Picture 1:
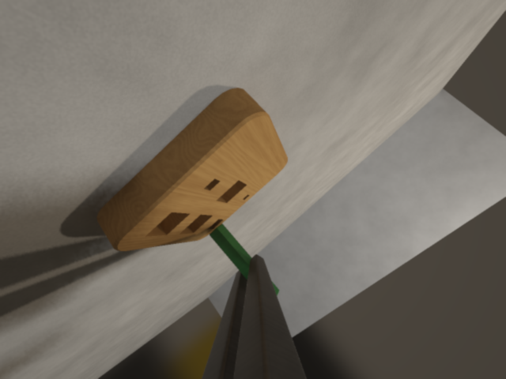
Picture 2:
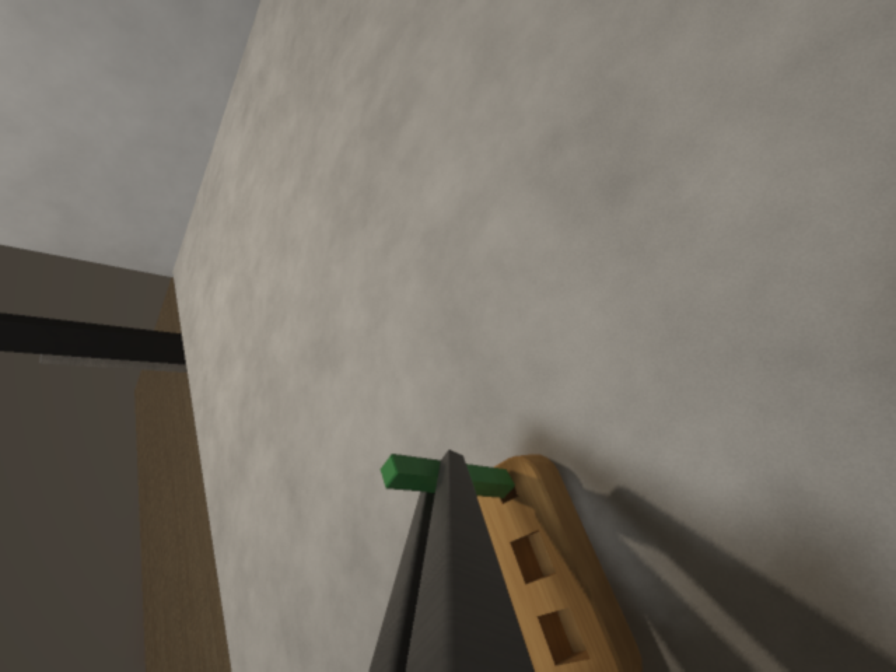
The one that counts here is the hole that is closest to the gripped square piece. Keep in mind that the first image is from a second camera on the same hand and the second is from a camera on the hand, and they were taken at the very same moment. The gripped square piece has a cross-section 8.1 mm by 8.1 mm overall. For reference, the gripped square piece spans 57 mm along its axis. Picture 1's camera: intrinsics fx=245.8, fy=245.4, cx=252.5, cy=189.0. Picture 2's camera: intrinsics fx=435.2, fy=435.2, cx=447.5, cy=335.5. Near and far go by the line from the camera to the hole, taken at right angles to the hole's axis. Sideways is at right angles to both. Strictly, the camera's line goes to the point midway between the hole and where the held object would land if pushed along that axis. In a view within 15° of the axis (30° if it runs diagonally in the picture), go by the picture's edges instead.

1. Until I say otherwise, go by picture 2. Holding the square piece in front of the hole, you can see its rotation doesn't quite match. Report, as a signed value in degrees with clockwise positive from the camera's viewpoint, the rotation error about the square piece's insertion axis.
-17 degrees
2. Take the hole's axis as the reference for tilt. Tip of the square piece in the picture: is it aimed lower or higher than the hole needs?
lower
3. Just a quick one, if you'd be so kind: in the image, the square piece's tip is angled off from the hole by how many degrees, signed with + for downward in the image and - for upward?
+10°
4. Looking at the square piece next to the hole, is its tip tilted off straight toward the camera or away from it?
Its tip is tilted off toward the camera.
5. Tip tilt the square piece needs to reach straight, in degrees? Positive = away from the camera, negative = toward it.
+3°
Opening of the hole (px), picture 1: [215, 224]
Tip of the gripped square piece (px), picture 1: [215, 228]
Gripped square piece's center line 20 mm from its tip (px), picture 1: [235, 252]
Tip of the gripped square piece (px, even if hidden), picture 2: [505, 483]
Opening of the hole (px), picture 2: [505, 489]
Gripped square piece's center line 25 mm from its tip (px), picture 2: [460, 478]
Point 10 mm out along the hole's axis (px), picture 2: [490, 492]
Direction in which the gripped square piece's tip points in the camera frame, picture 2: [0.76, 0.27, 0.58]
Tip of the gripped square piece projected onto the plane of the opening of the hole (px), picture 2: [508, 483]
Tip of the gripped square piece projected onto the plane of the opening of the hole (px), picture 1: [214, 226]
